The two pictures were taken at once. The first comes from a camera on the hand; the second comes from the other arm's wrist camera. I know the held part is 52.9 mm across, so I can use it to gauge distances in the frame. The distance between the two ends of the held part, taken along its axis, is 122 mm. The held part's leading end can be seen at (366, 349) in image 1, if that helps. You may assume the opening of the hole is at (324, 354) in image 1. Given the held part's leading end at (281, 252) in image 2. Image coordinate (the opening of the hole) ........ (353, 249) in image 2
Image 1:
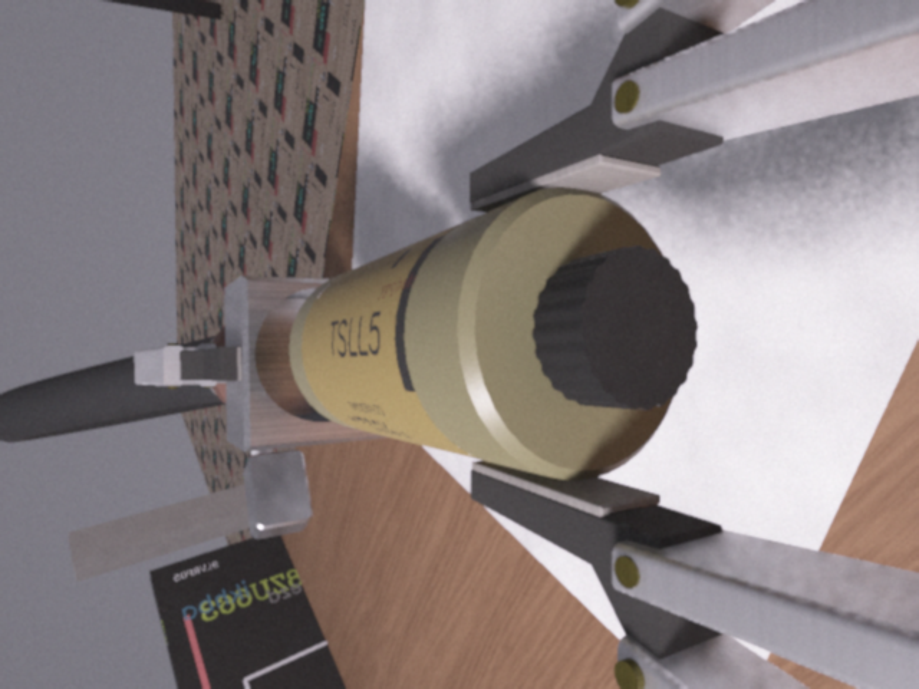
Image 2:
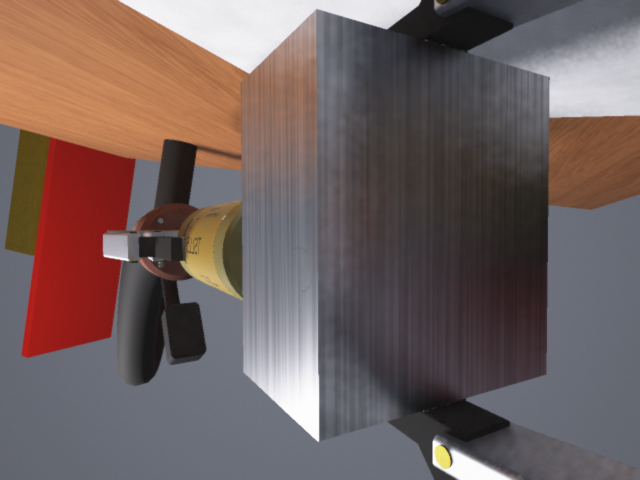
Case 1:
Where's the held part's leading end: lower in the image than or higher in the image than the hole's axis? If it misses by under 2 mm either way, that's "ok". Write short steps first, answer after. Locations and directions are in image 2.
Leading end at (281, 252), hole at (353, 249)
Gap along the axis ≈ 58.7 mm
Pushed straight in, it lands at (354, 260)
Its miss has a component of 11.2 px toward the bottom of the picture
Scale that way ≈ 3.06 px/mm
Offset = 11.2 / 3.06 = 3.7 mm
Answer: lower
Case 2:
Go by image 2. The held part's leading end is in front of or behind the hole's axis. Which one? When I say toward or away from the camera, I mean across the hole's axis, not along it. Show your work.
Image 2: leading end at (281, 252), hole at (353, 249)
Image 1: leading end at (366, 349), hole at (324, 354)
Let g be the gap along the axis, d the offset away from image 2's camera, and s the offset downward in image 2
s ≈ 3.6 mm
In image 2 it looks 32.2 mm out along the axis: 0.56 g - 0.83 d + 0.02 s = 32.2
In image 1 it looks -0.6 mm across the axis (down is positive): -1.0 d + 0.06 s = -0.6
Solving: g = 58.6 mm, d = 0.8 mm
Answer: behind
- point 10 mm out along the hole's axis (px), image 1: (332, 354)
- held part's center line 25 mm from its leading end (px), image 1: (396, 347)
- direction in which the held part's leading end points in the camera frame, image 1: [-0.50, 0.04, 0.86]
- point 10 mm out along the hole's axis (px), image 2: (337, 248)
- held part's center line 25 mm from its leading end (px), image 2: (261, 249)
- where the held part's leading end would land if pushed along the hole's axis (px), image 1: (316, 353)
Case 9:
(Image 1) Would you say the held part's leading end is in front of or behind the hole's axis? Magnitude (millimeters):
in front, 3.7 mm
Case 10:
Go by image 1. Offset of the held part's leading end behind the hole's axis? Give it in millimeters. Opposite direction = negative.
-3.7
